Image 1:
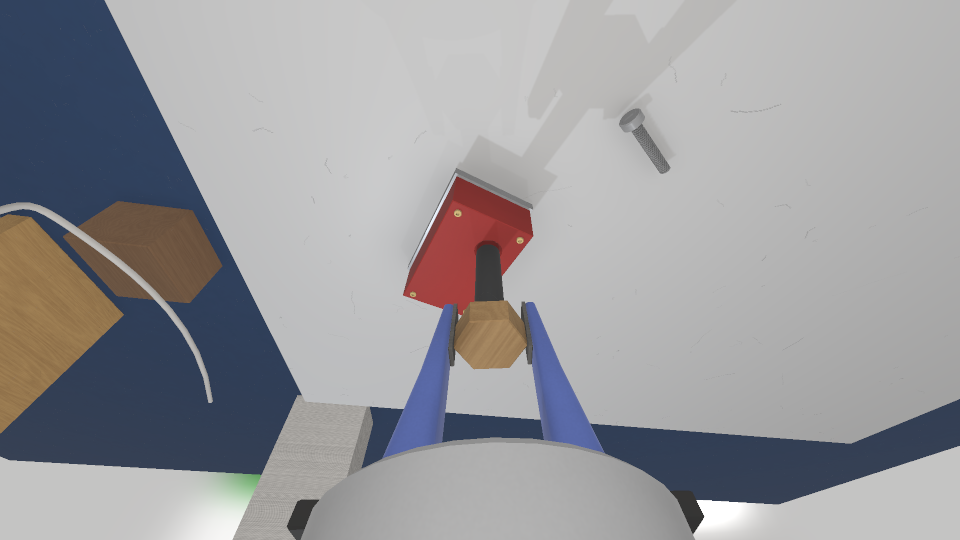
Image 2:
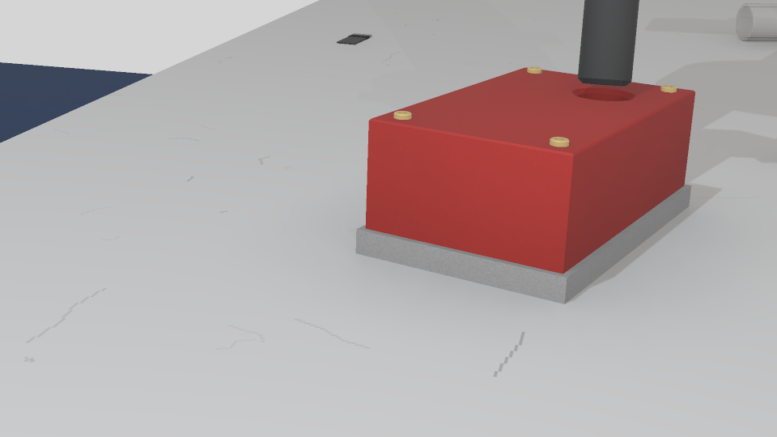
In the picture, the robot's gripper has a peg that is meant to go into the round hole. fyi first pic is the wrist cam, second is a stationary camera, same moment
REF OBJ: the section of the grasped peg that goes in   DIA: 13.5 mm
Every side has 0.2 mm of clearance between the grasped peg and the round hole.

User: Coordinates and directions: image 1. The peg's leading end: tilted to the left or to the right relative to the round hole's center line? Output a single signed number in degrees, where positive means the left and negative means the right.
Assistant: 1
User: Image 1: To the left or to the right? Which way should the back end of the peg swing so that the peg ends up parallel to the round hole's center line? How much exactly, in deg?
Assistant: Left, 1°
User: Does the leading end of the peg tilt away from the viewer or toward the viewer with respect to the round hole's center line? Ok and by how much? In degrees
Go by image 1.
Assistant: Away, 12°
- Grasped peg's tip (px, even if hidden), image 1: (488, 253)
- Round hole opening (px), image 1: (488, 251)
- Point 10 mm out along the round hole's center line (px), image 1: (488, 262)
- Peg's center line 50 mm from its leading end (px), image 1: (489, 308)
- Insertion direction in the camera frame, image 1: [0.01, -0.68, 0.73]
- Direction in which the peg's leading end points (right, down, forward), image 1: [-0.01, -0.51, 0.86]
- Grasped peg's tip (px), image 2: (604, 84)
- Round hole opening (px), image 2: (603, 94)
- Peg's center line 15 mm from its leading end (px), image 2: (609, 24)
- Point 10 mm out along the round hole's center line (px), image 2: (607, 55)
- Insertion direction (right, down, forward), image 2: [-0.03, 0.95, 0.31]
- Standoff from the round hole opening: 2.5 mm
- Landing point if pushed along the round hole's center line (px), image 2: (603, 94)
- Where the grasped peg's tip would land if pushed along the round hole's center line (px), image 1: (488, 250)
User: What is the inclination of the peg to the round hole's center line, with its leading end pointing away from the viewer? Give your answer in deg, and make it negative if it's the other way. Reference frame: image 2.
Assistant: -12
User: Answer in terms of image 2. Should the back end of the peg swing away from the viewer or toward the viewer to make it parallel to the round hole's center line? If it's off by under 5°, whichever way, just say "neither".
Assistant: Toward
